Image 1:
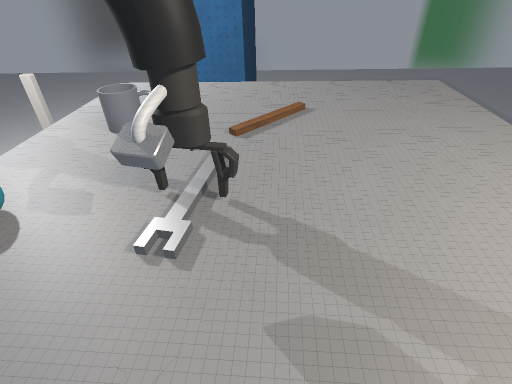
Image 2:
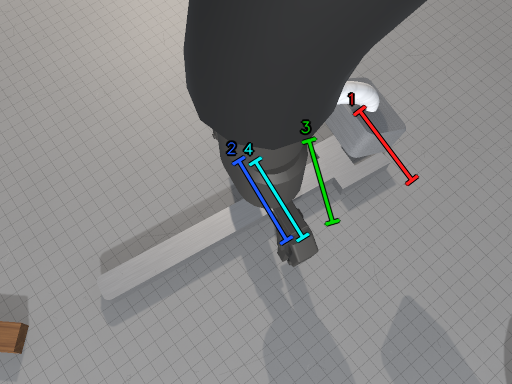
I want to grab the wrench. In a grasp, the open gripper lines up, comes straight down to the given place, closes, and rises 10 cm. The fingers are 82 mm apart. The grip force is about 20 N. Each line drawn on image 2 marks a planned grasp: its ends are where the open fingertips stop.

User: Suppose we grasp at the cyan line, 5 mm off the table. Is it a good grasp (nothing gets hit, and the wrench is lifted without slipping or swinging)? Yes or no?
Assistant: Yes
